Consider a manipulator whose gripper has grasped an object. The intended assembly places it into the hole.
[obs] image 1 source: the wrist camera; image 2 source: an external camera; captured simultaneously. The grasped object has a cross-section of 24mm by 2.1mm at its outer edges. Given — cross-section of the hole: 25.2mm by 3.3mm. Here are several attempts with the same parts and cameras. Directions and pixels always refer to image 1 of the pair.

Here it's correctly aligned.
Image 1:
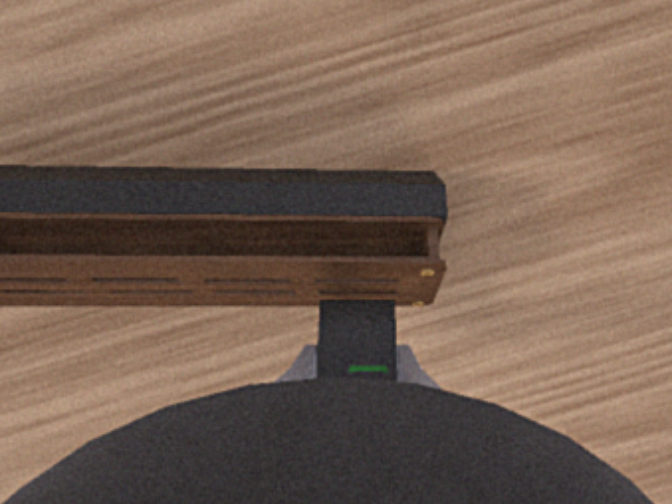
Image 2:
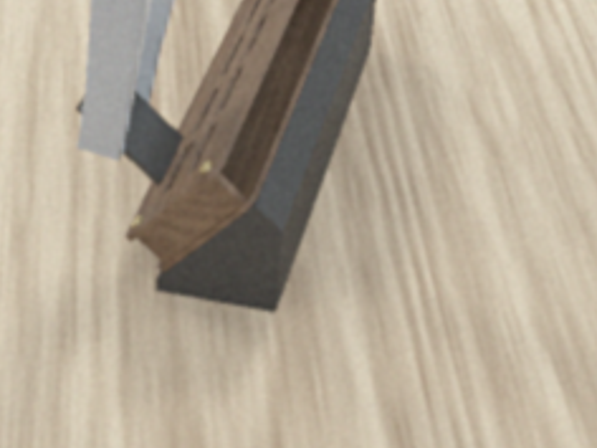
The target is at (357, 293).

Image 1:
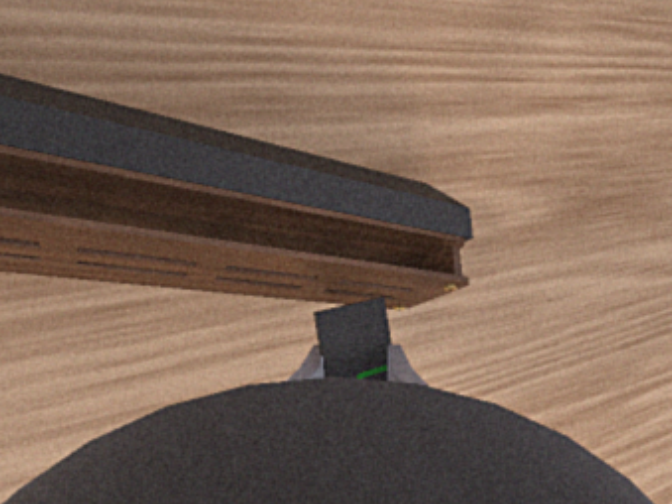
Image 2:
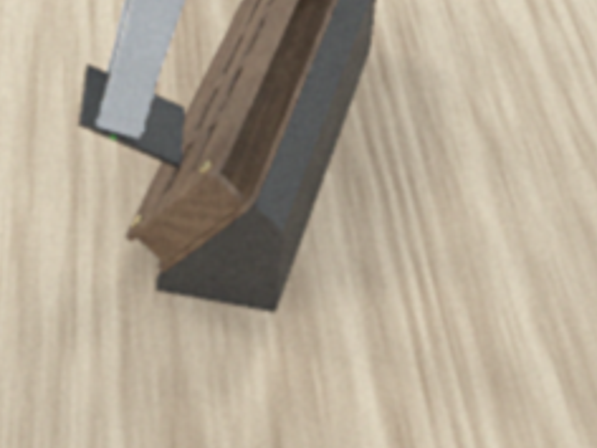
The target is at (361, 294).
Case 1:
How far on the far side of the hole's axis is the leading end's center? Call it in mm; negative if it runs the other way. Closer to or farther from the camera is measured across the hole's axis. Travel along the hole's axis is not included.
-6.6

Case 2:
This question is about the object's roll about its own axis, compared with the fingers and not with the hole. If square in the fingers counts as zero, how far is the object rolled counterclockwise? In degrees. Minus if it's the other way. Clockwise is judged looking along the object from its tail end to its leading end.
-32

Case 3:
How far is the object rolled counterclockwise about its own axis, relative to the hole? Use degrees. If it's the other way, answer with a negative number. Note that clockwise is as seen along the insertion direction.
-1

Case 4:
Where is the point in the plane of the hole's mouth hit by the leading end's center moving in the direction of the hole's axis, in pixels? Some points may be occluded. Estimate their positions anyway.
(350, 289)

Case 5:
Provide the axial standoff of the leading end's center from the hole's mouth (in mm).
4.4

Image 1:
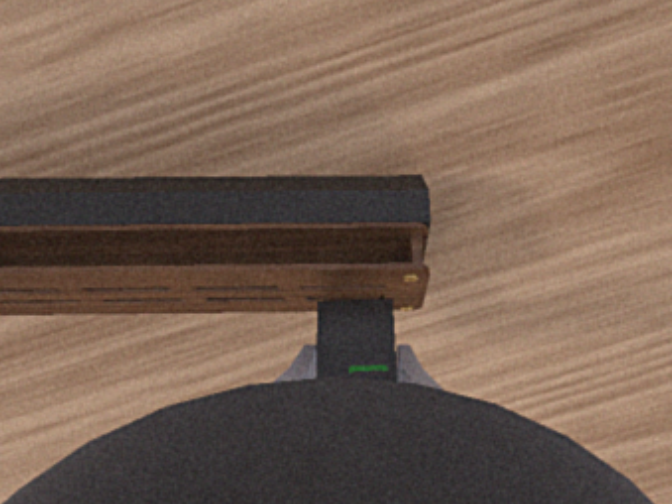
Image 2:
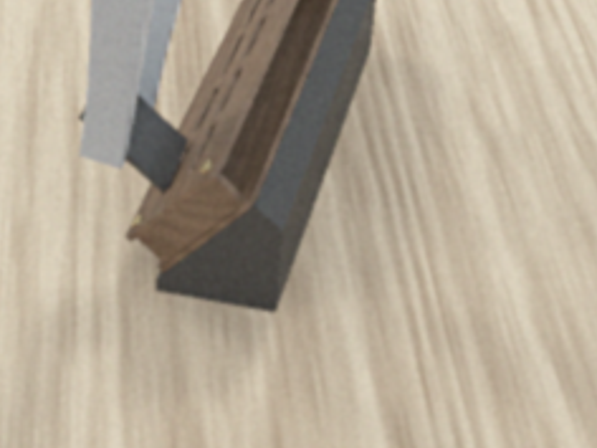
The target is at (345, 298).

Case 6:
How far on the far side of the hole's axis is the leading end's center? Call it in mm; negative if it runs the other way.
-2.2

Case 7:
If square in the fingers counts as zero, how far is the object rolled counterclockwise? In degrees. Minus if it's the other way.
0

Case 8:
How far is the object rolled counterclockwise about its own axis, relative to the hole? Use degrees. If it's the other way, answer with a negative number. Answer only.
-2

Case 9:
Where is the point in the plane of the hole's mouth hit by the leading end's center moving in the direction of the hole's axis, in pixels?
(355, 296)

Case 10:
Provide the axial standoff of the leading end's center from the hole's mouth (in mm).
1.4

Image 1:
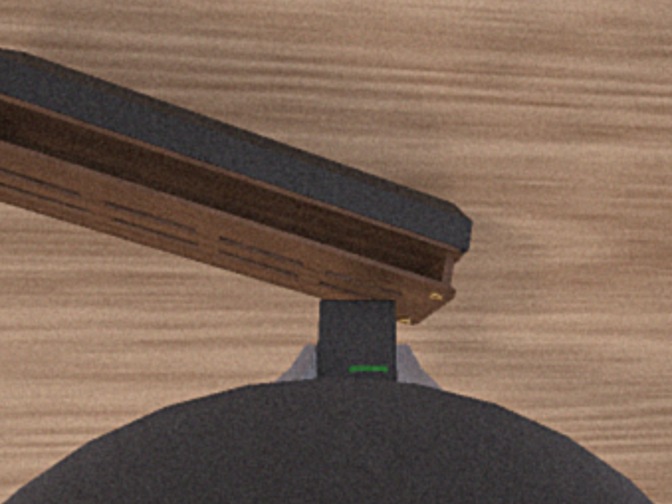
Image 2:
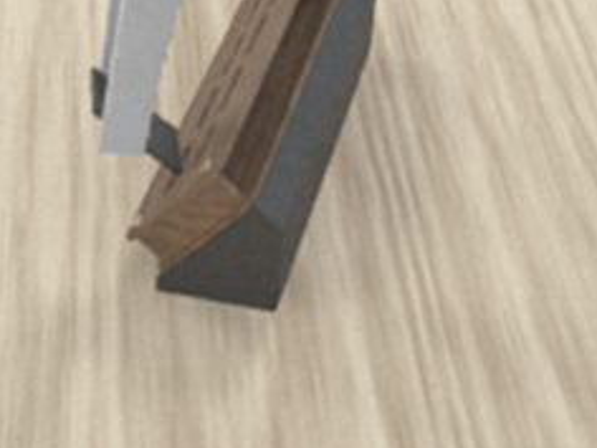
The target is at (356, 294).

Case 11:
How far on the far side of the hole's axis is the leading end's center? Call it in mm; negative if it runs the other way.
-3.9

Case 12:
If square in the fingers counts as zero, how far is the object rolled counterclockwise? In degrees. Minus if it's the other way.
0

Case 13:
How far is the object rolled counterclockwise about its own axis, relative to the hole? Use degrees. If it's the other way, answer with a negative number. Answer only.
15

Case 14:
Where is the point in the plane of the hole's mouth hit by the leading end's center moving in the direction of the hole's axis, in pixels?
(360, 291)

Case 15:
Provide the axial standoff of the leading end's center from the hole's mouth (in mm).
3.4

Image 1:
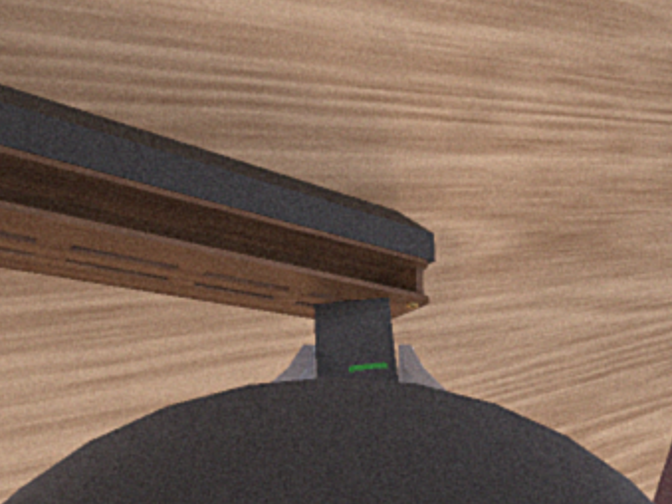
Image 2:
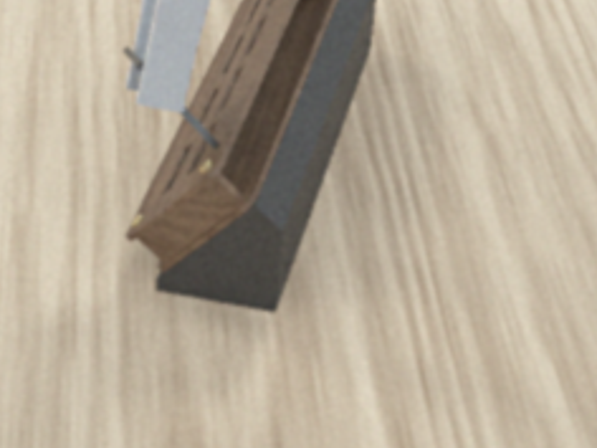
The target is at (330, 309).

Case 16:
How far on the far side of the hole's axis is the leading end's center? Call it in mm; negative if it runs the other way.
-12.8

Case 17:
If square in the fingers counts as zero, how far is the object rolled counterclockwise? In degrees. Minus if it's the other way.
0

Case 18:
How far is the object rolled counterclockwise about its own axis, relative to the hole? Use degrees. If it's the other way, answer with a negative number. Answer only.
32

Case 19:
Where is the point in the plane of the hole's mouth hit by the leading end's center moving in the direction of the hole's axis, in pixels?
(351, 297)

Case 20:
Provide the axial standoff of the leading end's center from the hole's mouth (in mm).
1.3

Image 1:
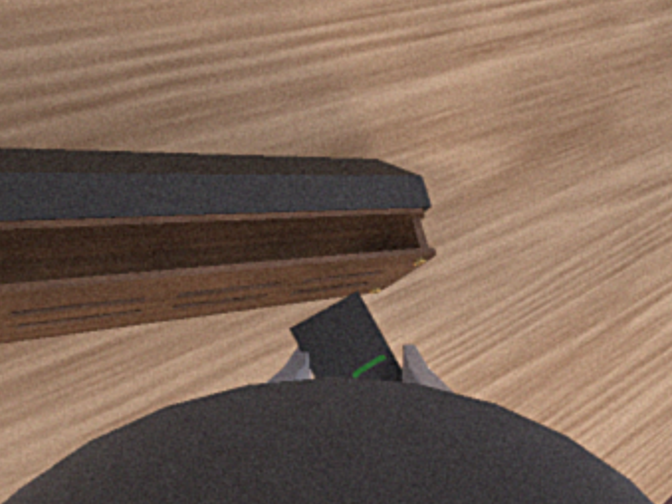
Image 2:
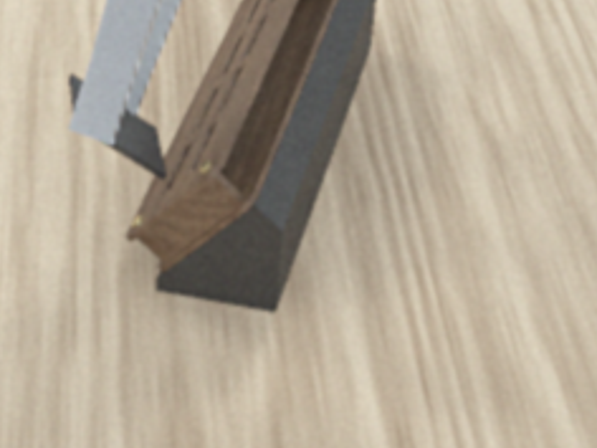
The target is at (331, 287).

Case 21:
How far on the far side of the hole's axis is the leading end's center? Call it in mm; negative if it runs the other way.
1.2

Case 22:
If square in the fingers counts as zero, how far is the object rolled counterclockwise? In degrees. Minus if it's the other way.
-16

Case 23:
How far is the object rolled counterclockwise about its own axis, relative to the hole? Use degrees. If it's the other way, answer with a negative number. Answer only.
14

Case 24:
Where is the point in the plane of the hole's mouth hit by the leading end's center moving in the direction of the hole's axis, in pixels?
(320, 291)

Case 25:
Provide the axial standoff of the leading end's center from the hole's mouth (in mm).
5.7
